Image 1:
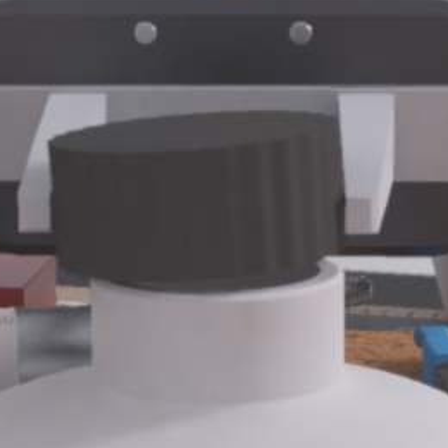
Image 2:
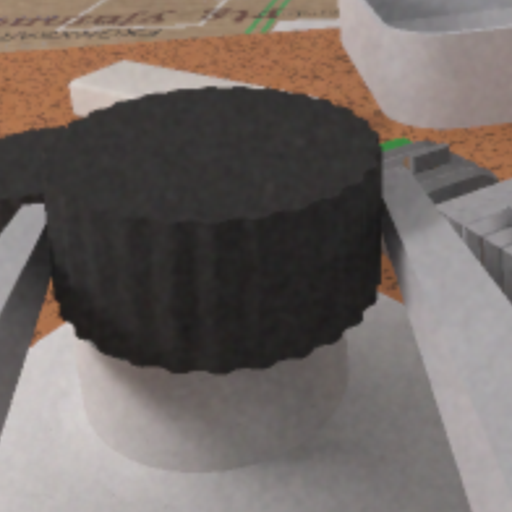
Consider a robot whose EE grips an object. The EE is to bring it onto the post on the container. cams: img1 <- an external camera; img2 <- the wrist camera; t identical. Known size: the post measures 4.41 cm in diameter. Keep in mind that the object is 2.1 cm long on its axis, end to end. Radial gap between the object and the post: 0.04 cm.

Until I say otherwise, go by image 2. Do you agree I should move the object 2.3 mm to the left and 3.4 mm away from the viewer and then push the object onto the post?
Not yet. Tilt the object's top 4 degrees to the left, pivoting on its leading end. Then make that move, and slide it straight on.
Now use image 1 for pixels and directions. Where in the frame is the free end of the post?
[217, 269]
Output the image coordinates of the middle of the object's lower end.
[203, 251]
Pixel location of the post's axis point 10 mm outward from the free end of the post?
[217, 212]
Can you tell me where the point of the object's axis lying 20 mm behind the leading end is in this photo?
[194, 138]
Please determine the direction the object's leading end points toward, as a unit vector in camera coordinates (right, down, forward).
[0.07, 0.97, 0.22]
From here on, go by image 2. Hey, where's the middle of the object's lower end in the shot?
[217, 269]
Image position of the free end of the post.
[203, 274]
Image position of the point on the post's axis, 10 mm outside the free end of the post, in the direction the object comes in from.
[195, 218]
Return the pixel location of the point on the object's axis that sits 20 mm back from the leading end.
[211, 151]
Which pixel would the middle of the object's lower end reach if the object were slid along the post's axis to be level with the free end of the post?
[219, 283]
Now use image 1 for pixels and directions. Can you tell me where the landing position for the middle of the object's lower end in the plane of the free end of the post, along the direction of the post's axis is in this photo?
[203, 266]
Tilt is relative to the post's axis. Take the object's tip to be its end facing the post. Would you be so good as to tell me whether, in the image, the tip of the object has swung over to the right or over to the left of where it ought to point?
It has swung 4° over to the right.
